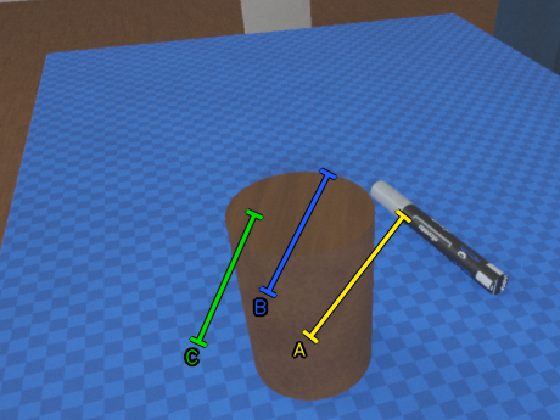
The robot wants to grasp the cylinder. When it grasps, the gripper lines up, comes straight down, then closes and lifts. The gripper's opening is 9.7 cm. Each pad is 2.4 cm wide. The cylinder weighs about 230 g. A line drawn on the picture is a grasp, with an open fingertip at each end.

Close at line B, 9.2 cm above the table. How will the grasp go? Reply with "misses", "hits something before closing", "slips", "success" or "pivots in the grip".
success
